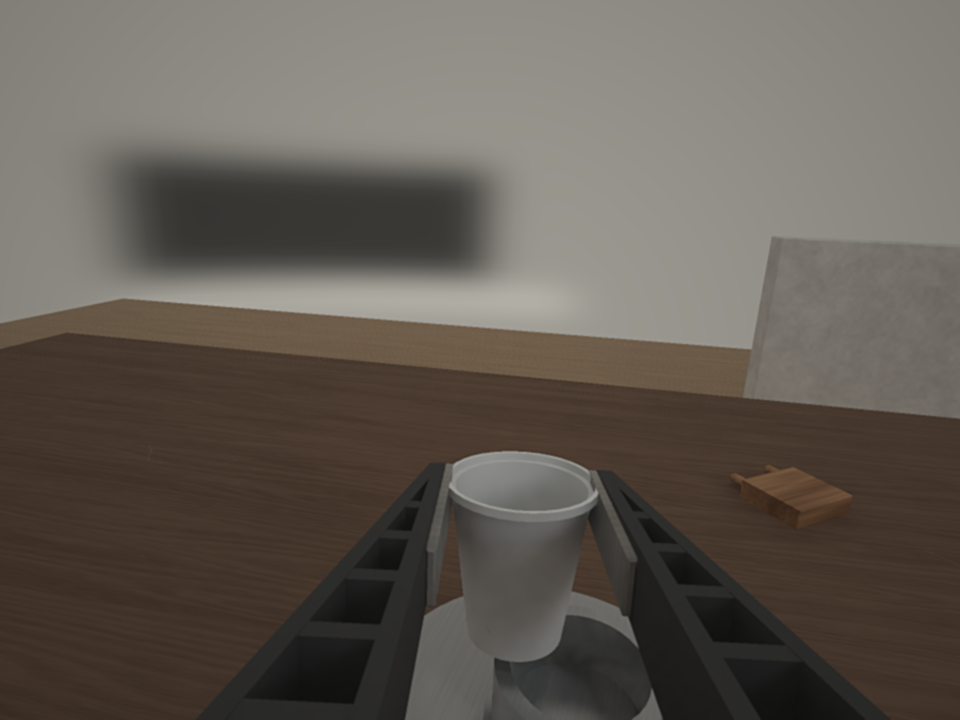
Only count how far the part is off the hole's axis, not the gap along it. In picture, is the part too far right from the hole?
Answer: No
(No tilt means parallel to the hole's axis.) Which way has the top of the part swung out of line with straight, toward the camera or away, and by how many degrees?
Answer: Away from the camera, 6°
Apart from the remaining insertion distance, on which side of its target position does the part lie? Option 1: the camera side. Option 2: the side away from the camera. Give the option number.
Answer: 2
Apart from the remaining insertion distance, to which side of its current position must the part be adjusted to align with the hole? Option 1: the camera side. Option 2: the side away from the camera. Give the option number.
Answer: 1
